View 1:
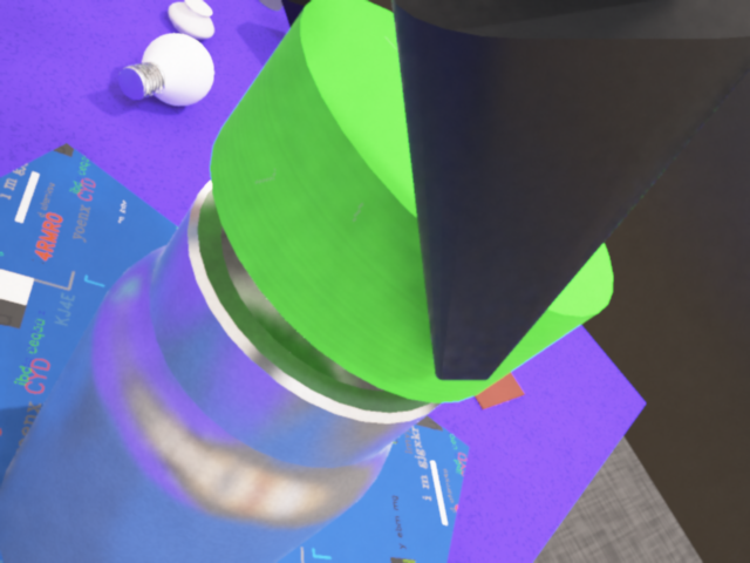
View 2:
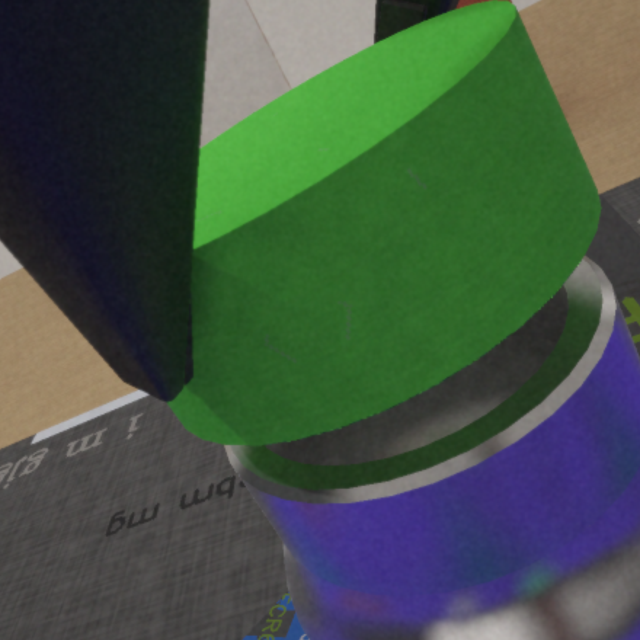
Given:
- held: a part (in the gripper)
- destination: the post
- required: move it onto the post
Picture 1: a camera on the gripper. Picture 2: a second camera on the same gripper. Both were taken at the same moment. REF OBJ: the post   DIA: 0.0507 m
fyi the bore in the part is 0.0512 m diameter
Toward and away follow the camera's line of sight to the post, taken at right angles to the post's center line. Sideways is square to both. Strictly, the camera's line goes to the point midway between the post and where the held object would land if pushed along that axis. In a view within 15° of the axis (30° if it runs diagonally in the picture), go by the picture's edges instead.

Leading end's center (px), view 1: (374, 240)
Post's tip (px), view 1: (342, 276)
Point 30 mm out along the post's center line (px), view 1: (462, 141)
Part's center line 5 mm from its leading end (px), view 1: (394, 220)
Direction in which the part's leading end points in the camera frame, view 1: [-0.62, 0.57, 0.54]
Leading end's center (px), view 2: (364, 289)
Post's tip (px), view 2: (395, 346)
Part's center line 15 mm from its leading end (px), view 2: (304, 186)
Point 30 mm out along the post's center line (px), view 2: (286, 138)
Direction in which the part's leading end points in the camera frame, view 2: [0.53, 0.79, 0.31]
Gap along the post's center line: 9.0 mm
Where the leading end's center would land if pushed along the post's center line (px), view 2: (395, 347)
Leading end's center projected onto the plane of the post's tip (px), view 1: (342, 276)
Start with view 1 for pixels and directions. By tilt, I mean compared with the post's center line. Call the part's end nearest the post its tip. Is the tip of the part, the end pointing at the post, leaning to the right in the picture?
No
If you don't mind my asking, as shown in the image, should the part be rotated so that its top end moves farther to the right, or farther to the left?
Its top end should move 3.1° farther to the left.
